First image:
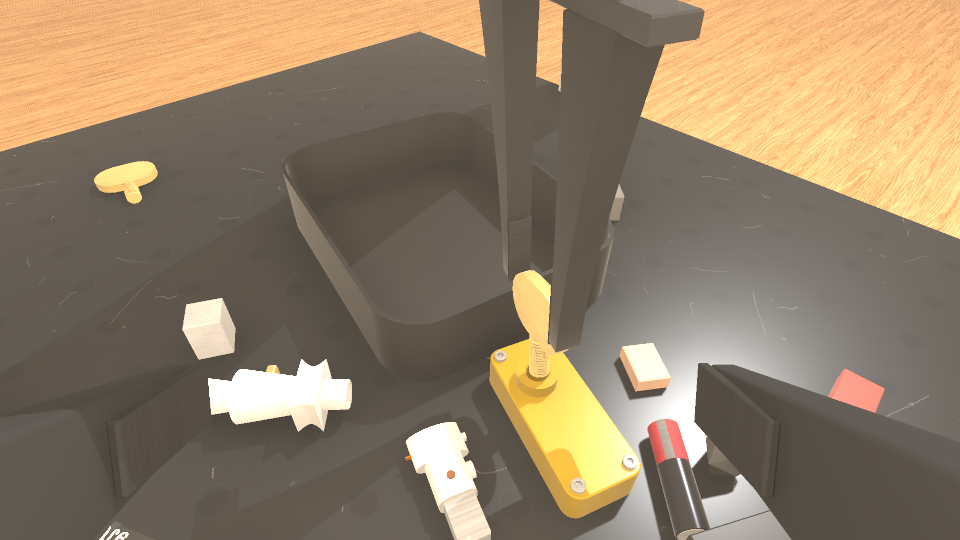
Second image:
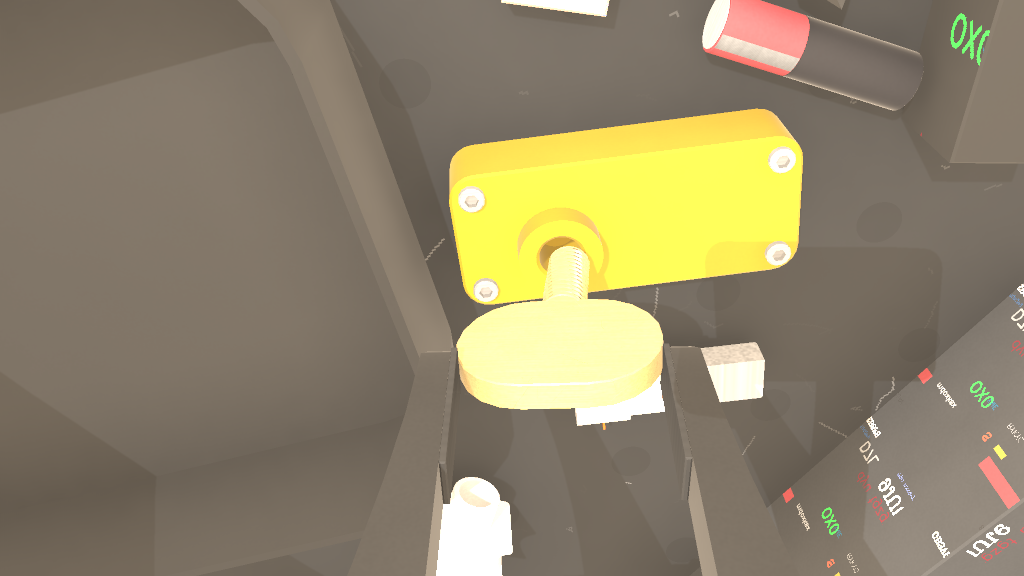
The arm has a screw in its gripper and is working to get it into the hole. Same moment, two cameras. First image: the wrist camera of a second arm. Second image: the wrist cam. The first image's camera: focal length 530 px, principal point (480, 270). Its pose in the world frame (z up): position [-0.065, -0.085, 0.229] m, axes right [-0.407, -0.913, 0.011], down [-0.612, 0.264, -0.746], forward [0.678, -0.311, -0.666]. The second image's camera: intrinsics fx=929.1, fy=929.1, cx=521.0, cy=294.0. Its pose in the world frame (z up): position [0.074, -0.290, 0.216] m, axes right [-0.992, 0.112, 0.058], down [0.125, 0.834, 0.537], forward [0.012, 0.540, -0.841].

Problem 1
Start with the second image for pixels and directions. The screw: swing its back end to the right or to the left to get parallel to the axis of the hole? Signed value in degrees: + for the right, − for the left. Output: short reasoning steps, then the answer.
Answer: Tip at (569, 263)
50 mm back along its center line: (554, 396)
If it were straight, that would be at (595, 395)
The difference has a component of 40.2 px to the left
At about 5.21 px/mm, that's 40.2 / 5.21 = 7.7 mm
Its back end leans asin(7.7 / 50) = 9° that way, so its tip points to the right
Final answer: 9
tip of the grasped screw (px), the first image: (539, 370)
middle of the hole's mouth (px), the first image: (537, 371)
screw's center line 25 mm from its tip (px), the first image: (540, 329)
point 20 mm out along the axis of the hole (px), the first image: (541, 343)
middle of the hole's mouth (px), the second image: (561, 258)
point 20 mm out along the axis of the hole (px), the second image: (569, 303)
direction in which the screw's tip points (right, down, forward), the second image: [0.10, -0.54, 0.84]
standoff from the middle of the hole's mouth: 2.5 mm
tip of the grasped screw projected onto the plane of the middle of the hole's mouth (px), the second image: (568, 257)
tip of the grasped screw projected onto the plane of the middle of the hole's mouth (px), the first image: (538, 373)
